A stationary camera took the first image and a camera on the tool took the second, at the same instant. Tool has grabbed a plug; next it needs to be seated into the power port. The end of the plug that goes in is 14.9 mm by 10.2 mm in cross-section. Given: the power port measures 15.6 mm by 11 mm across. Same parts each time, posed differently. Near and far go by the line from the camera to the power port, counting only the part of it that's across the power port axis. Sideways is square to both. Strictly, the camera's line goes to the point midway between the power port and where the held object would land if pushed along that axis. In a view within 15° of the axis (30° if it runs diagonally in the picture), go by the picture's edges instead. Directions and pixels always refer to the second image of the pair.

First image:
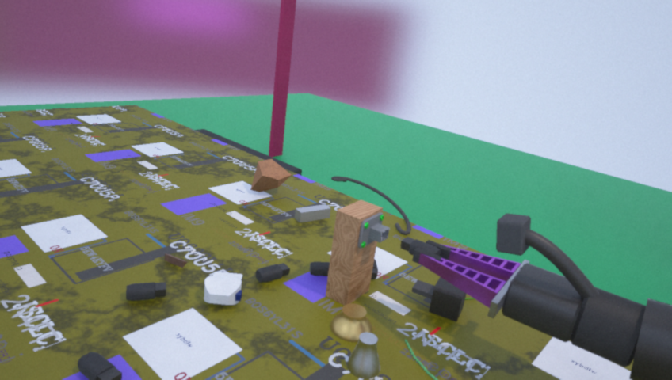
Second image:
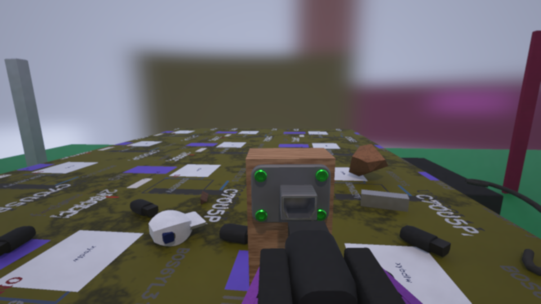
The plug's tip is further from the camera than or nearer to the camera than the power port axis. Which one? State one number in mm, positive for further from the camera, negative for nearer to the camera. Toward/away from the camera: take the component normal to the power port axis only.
0.0

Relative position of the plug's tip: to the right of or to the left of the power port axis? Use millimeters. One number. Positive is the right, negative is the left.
0.0

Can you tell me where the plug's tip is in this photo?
(305, 232)

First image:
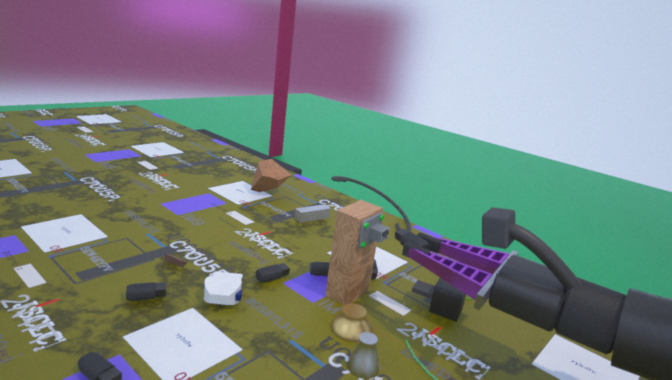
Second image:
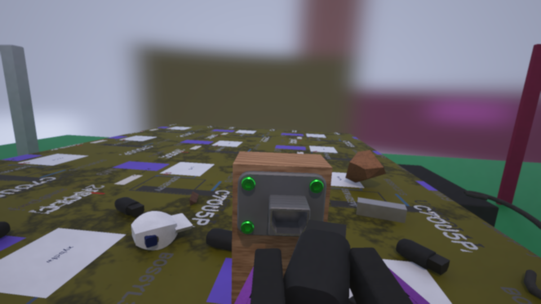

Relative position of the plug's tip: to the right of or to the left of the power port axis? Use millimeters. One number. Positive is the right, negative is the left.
14.2

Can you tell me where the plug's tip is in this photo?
(326, 233)

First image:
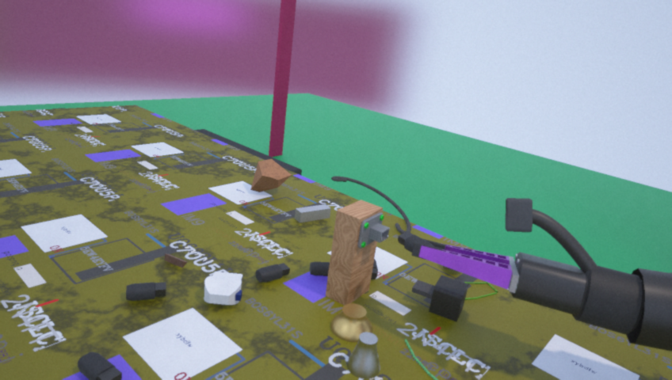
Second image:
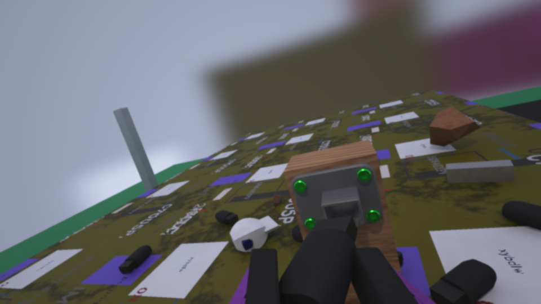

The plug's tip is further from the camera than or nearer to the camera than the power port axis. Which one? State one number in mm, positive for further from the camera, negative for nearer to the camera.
-5.8

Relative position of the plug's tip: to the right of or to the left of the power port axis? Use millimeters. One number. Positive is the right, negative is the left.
-1.9

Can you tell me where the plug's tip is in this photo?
(338, 228)

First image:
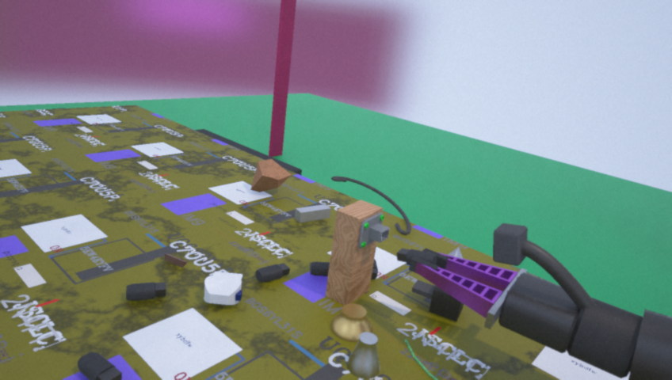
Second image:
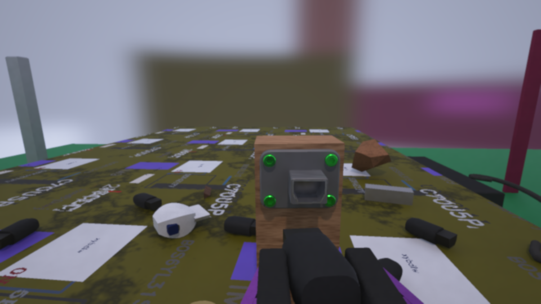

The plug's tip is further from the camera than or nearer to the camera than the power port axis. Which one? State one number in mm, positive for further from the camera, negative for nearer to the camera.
9.4

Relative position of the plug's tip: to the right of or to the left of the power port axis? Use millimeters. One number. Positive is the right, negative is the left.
-10.2

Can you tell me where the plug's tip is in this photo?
(300, 240)

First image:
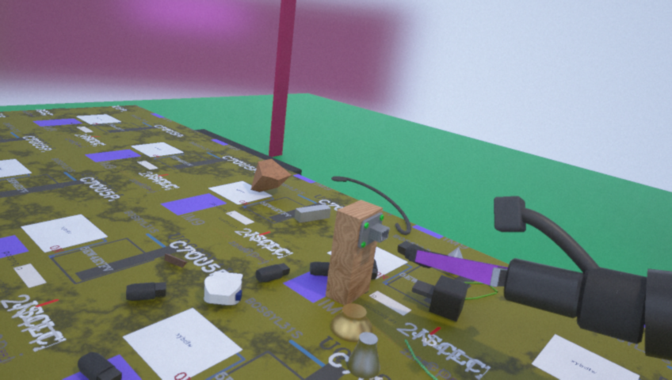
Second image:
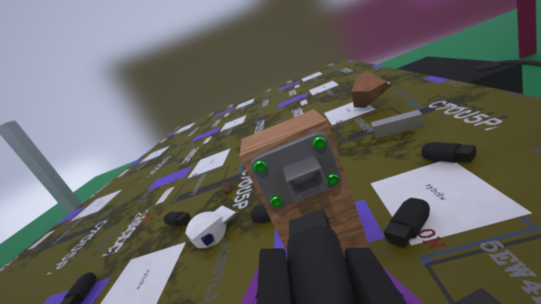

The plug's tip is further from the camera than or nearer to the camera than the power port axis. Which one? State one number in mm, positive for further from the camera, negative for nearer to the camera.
3.1

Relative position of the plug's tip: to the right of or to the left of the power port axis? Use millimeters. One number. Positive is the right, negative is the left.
-5.1

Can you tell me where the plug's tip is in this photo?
(310, 223)
